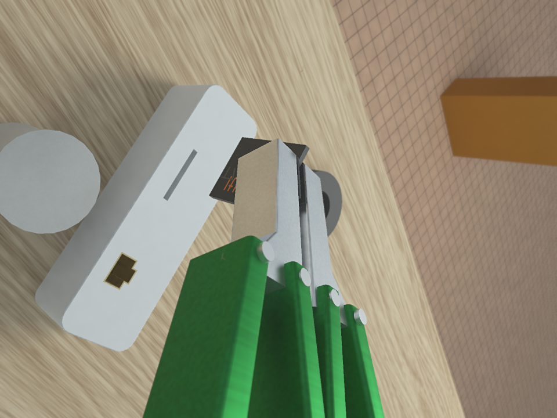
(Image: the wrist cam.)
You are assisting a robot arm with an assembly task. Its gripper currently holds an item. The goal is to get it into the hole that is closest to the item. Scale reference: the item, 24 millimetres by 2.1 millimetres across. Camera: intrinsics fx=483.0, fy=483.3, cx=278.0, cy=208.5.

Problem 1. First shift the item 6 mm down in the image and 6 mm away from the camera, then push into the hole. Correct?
Not yet. Roll the item 2° clockwise, as seen from its back end. Then make that move, and push it straight in.
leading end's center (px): (227, 167)
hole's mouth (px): (180, 174)
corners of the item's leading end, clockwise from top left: (241, 136), (245, 140), (212, 198), (208, 195)
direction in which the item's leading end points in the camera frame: [-0.67, -0.18, 0.72]
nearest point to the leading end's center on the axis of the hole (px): (238, 187)
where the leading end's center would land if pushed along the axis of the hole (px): (170, 156)
